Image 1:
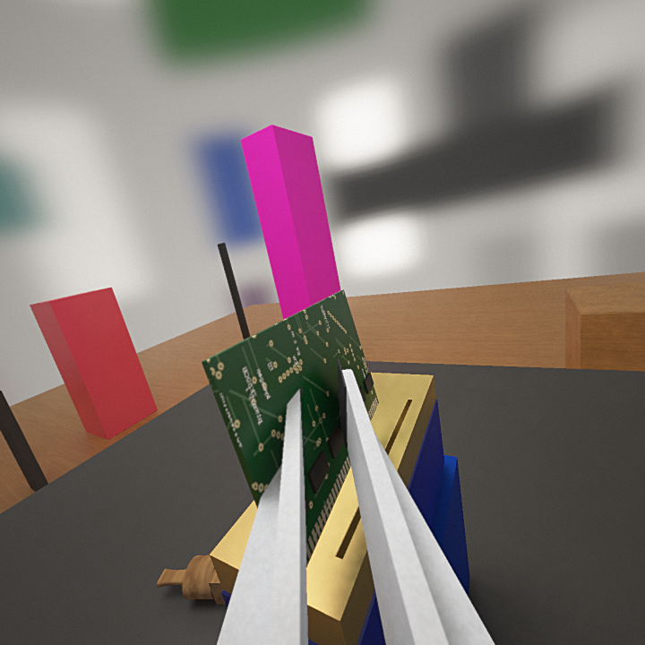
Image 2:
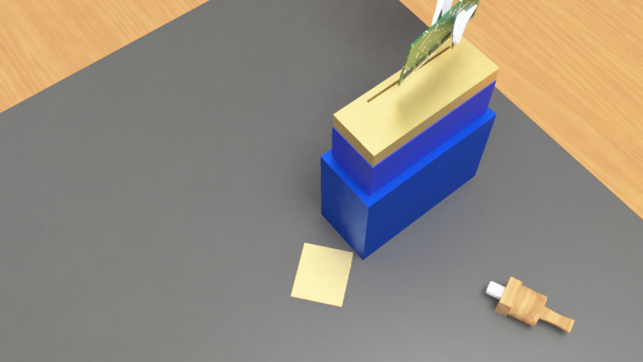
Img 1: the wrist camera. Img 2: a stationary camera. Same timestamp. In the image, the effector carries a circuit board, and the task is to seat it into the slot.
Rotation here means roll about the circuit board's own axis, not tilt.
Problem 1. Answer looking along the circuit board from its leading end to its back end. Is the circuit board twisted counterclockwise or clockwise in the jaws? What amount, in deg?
Counterclockwise, 26.5°
